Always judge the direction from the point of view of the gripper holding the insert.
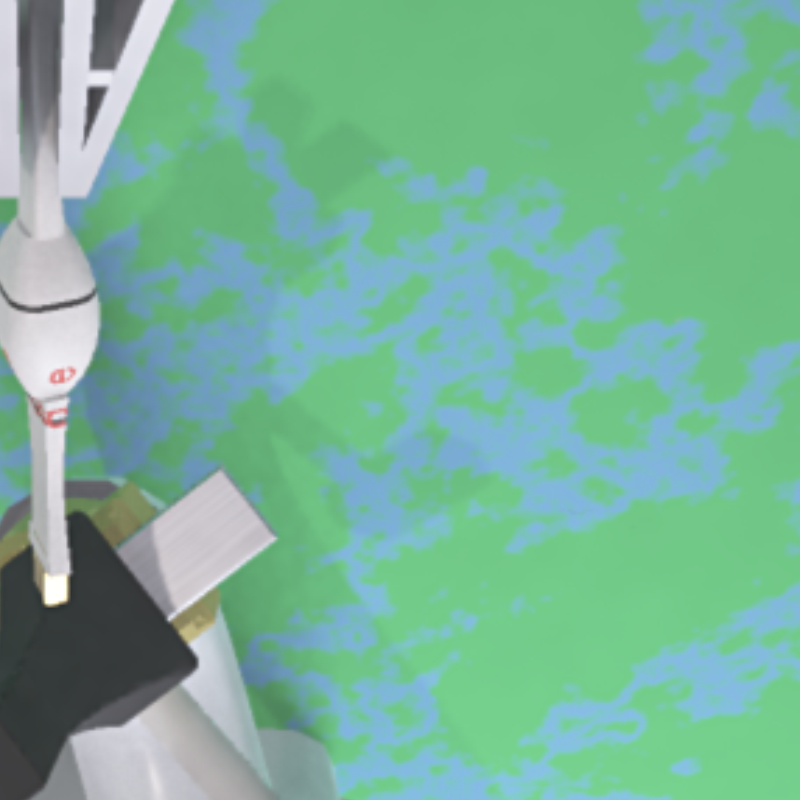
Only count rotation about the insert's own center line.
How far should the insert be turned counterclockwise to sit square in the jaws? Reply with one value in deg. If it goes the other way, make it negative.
-19
